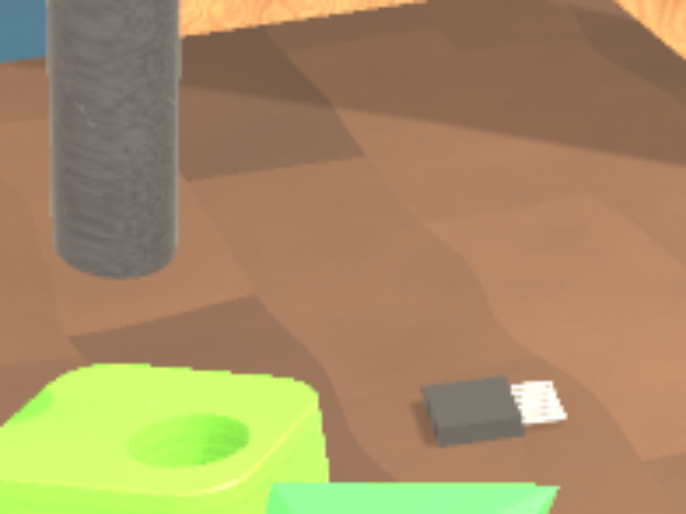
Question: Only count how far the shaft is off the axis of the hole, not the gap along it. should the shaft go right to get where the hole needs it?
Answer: yes
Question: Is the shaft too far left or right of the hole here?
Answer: left
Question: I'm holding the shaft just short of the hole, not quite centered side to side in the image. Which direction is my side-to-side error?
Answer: Leftward.
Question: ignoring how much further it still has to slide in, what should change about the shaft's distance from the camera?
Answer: make it closer
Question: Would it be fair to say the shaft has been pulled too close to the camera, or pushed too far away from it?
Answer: pushed
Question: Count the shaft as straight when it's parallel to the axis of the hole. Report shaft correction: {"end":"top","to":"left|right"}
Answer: {"end":"top","to":"left"}
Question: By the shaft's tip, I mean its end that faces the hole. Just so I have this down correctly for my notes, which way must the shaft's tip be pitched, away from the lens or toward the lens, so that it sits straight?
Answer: Toward
